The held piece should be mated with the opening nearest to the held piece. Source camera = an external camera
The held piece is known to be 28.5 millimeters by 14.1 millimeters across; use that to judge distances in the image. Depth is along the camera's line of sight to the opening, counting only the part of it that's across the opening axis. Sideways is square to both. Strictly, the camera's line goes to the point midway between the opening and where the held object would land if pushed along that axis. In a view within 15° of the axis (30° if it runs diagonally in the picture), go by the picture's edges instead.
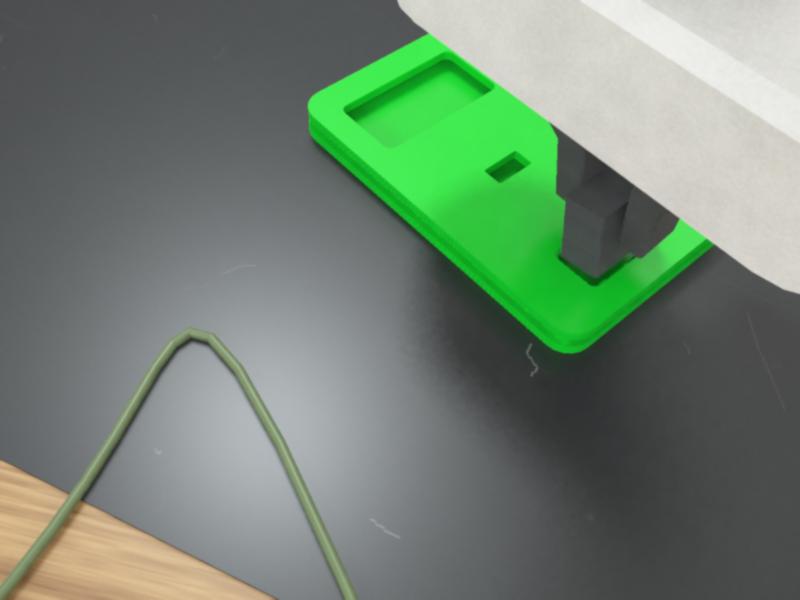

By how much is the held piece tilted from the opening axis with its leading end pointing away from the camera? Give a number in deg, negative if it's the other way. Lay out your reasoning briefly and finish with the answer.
Leading end at (608, 242)
20 mm back along its center line: (615, 192)
If it were straight, that would be at (625, 197)
The difference has a component of 3.1 px further from the camera
At about 2.51 px/mm, that's 3.1 / 2.51 = 1.2 mm
Its back end leans asin(1.2 / 20) = 3° that way, so its leading end points nearer to the camera
Final answer: -3
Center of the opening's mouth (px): (607, 245)
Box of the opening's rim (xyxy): [556, 207, 657, 285]
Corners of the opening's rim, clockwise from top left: (556, 254), (620, 207), (657, 236), (594, 285)
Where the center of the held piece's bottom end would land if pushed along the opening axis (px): (607, 245)
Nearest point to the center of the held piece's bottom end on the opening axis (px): (608, 242)
